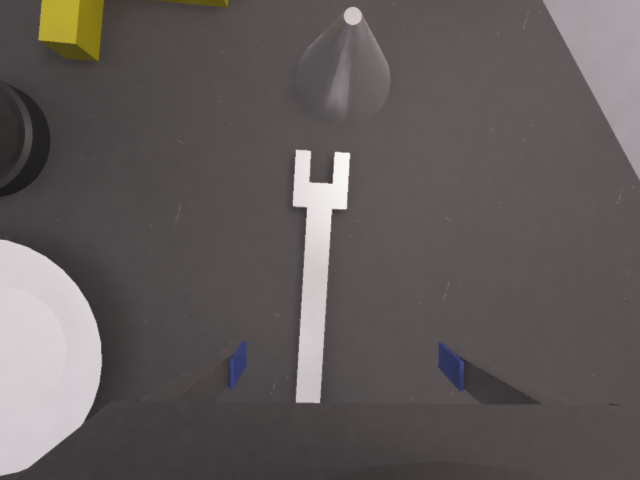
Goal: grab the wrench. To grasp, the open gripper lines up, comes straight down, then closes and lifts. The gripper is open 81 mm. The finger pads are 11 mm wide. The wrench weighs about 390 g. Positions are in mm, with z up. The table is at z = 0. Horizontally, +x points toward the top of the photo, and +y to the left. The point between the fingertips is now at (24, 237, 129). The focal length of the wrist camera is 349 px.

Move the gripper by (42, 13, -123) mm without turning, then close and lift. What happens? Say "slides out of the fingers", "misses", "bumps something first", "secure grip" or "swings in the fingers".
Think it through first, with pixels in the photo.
Open fingertips: (262, 246) and (367, 247)
Their height above the table: 6 mm
Way in: clear.
The fingers overlap it by 5 mm from their tips.
Width at the pads: 18 mm
Once gripped, the pads press on it head-on.
Weight: about 390 g
Center of mass: (315, 282), 28 mm horizontally from the middle of where it's gripped
The pads can hold that.
Answer: secure grip

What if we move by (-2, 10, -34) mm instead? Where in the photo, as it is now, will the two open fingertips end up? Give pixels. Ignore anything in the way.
(240, 334) and (395, 335)

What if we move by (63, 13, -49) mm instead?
(241, 212) and (385, 213)
